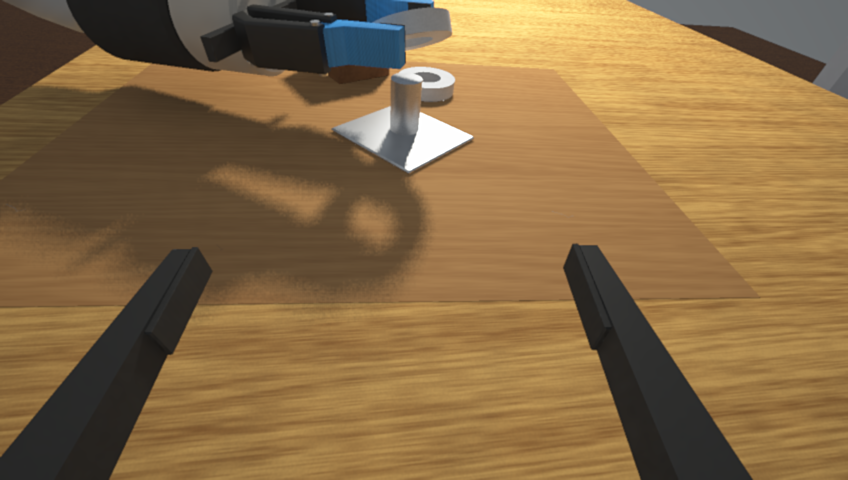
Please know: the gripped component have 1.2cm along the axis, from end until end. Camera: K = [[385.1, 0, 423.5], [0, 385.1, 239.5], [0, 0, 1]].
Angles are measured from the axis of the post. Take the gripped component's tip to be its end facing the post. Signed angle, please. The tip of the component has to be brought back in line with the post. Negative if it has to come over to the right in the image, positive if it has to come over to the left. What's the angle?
14°
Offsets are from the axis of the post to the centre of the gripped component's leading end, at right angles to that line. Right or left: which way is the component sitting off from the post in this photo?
right
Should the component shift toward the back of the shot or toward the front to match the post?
Toward the back
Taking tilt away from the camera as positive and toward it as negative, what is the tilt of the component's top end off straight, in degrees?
+25°
